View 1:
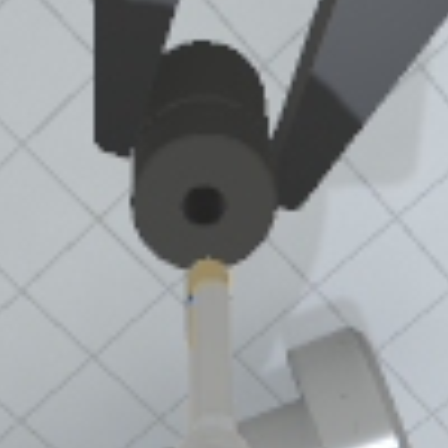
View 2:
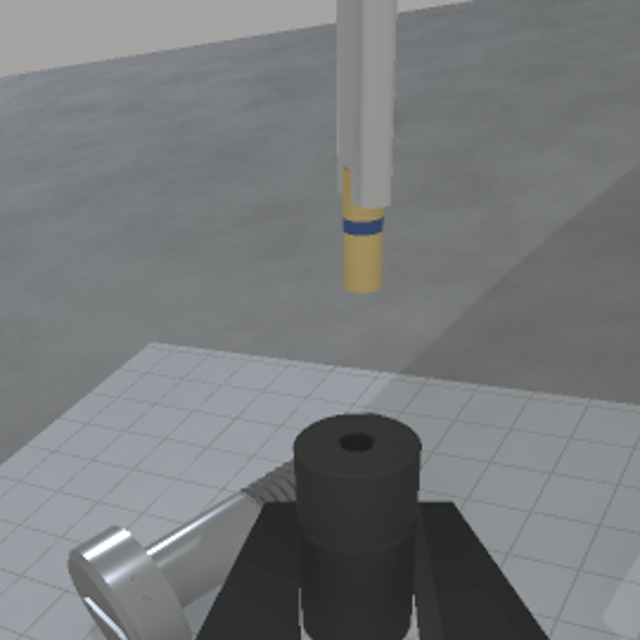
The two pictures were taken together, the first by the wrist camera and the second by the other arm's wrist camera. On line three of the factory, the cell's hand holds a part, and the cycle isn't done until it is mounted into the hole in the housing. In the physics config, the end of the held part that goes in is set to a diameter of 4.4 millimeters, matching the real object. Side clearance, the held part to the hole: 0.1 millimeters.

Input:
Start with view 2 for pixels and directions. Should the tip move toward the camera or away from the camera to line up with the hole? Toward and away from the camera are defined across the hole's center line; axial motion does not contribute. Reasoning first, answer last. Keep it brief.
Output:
View 2: tip at [362, 286], hole at [356, 442]
View 1: tip at [207, 277], hole at [203, 206]
Let g be the gap along the axis, d the offset away from view 2's camera, and s the offset to the right in view 2
s ≈ 0.6 mm
In view 2 it looks 17.8 mm out along the axis: 0.87 g + 0.5 d = 17.8
In view 1 it looks 7.2 mm out along the axis: 0.41 g + 0.83 d - 0.38 s = 7.2
Solving: g = 21.4 mm, d = -1.6 mm
=> Away
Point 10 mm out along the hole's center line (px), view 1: [205, 244]
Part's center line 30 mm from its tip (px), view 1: [210, 430]
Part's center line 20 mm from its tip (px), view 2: [364, 88]
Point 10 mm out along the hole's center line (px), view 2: [357, 372]
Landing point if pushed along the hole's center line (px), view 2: [361, 447]
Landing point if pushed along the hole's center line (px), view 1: [204, 192]
